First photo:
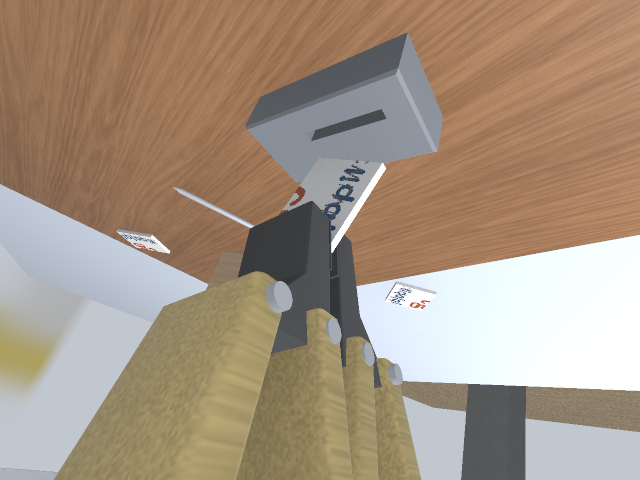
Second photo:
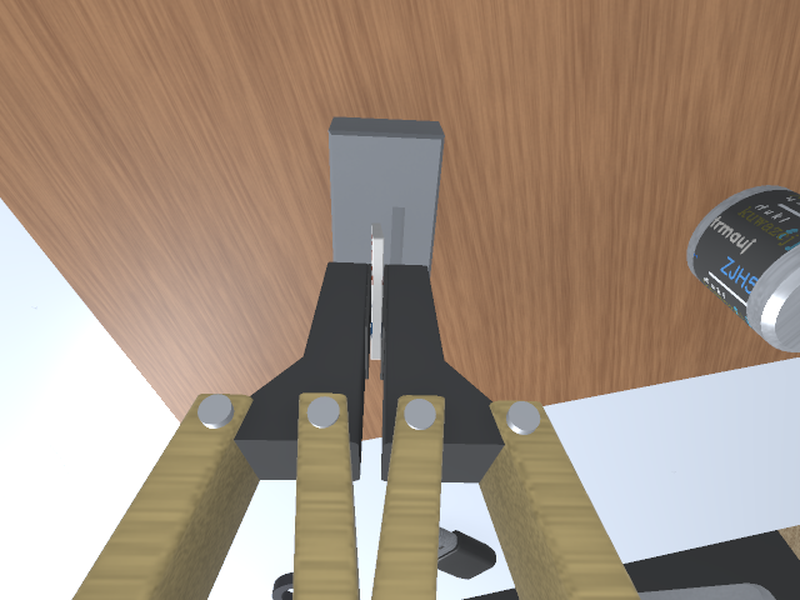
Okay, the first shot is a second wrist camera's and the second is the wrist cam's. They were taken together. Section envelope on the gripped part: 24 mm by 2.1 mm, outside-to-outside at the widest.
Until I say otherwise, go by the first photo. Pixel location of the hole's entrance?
(343, 126)
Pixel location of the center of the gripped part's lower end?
(350, 161)
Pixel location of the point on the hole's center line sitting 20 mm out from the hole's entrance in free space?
(324, 182)
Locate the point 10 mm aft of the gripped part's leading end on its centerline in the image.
(331, 190)
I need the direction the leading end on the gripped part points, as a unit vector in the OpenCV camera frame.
[0.53, -0.81, 0.24]
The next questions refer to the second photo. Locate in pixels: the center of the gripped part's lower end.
(375, 269)
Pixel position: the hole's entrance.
(396, 250)
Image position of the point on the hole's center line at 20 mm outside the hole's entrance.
(398, 290)
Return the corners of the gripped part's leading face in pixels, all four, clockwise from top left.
(372, 223), (380, 223), (378, 314), (370, 314)
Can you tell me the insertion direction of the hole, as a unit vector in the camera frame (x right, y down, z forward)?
[-0.03, -0.57, 0.82]
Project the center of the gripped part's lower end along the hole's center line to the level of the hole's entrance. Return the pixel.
(375, 254)
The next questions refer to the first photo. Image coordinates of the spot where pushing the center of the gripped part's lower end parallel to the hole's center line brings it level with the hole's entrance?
(357, 139)
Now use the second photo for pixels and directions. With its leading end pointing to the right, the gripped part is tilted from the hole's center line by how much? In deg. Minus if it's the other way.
-1.9
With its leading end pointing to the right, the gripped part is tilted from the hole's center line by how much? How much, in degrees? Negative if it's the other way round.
-1.9
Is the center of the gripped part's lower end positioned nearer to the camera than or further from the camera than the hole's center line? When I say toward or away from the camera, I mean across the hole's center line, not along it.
further
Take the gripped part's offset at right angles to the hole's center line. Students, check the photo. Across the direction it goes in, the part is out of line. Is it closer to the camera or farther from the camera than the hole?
Farther
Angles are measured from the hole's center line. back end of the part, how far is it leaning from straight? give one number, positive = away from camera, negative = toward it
-19.8°
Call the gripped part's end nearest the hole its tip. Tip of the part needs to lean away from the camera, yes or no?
No
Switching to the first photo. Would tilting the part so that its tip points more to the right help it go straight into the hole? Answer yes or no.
no
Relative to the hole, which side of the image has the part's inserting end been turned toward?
Right
